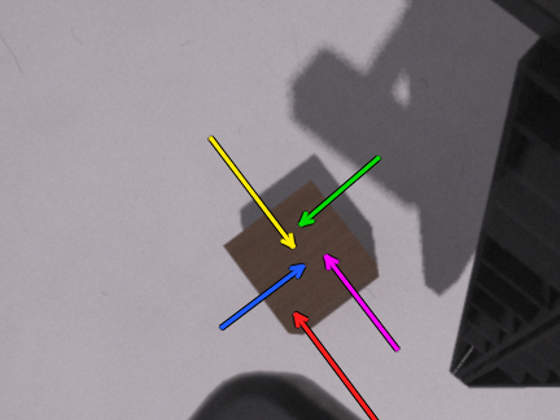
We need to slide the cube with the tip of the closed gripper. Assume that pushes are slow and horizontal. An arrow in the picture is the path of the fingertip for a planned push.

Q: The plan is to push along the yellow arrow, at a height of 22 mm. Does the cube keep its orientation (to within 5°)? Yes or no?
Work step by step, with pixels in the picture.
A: The push goes from (211, 138) to (292, 246).
In the picture, it goes mostly down.
The center of mass is at (307, 262).
The push's line passes through the center of mass.
Pushing down, through the center of mass, slides it with almost no turn.
Answer: Yes
